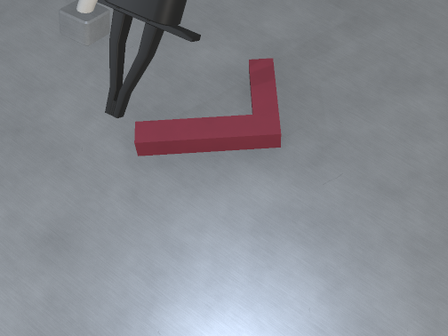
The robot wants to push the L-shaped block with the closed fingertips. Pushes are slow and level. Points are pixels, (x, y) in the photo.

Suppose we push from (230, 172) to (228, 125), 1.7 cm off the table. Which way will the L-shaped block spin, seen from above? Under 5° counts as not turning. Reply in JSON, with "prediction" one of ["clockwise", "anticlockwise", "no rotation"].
{"prediction": "no rotation"}
